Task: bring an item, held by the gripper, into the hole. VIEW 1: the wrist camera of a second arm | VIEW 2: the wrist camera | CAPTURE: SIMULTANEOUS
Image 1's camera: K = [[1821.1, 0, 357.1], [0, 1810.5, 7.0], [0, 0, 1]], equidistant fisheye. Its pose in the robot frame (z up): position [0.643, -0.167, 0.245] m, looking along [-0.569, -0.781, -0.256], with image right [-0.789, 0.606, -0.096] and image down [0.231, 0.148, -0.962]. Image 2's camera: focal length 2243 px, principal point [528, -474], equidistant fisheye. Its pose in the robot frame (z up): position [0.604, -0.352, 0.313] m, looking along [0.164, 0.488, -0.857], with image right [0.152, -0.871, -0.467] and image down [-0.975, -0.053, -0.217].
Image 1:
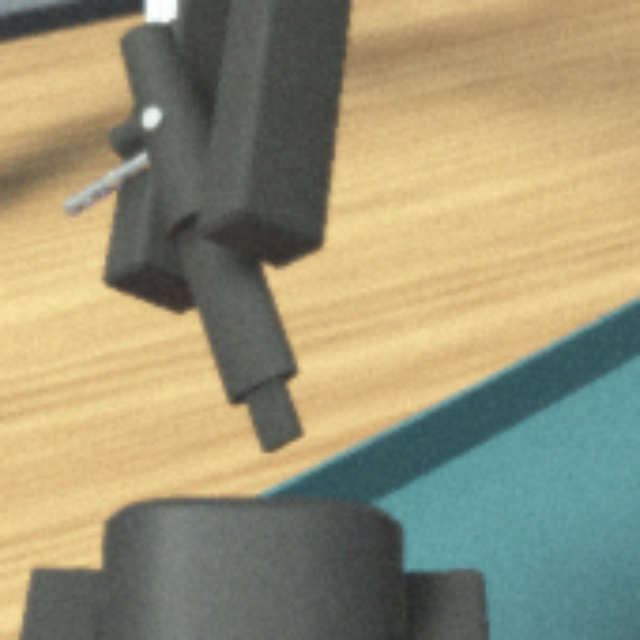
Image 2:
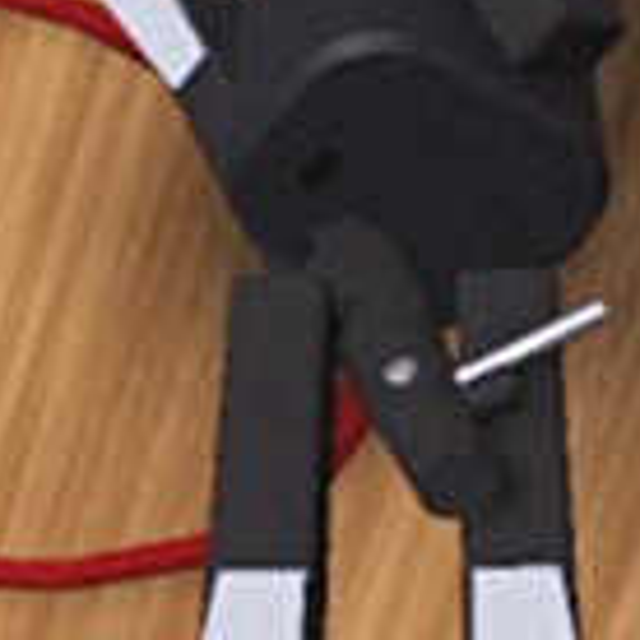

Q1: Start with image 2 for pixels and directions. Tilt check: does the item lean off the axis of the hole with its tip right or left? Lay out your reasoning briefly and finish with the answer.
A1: Tip at [335, 229]
30 mm back along its center line: [428, 425]
If it were straight, that would be at [326, 534]
The difference has a component of 96.8 px right
At about 17.3 px/mm, that's 96.8 / 17.3 = 5.6 mm
Its rear end leans asin(5.6 / 30) = 11° that way, so its tip points left
Answer: left
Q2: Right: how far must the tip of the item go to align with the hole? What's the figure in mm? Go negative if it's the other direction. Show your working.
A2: Tip at [335, 229], hole at [320, 171]
Gap along the axis ≈ 5.8 mm
Pushed straight in, it lands at [337, 180]
Its miss has a component of 17.2 px right
Scale that way ≈ 13.99 px/mm
Offset = 17.2 / 13.99 = 1.2 mm
Answer: -1.2
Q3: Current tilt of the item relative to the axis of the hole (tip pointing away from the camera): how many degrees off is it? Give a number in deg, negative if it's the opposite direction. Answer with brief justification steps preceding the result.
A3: Tip at [335, 229]
30 mm back along its center line: [428, 425]
If it were straight, that would be at [326, 534]
The difference has a component of 94.4 px toward the camera
At about 12.04 px/mm, that's 94.4 / 12.04 = 7.8 mm
Its rear end leans asin(7.8 / 30) = 15° that way, so its tip points away from the camera
Answer: +15
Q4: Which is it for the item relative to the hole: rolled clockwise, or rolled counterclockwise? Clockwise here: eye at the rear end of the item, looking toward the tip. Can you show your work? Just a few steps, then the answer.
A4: Across its tip, its midline runs from [311, 241] to [359, 218]
Matched to the hole, that would run from [321, 250] to [349, 208]
So it's rolled about 33° clockwise
Answer: clockwise
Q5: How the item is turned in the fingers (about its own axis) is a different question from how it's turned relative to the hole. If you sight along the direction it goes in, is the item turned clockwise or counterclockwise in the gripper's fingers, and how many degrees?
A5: Counterclockwise, 22 degrees
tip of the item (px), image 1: [283, 443]
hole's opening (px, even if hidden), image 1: [282, 513]
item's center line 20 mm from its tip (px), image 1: [204, 215]
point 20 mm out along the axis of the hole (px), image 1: [284, 262]
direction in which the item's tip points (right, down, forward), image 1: [0.33, 0.81, -0.48]
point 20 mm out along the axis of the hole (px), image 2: [312, 352]
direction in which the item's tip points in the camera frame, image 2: [-0.25, -0.09, 0.96]
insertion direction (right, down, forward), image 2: [-0.05, -0.34, 0.94]
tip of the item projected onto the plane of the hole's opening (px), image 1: [283, 517]
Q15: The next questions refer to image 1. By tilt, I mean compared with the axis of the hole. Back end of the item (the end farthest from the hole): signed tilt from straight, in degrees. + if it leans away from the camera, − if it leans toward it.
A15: 2°
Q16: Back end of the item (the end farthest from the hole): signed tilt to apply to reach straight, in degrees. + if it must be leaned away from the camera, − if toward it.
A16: -2°
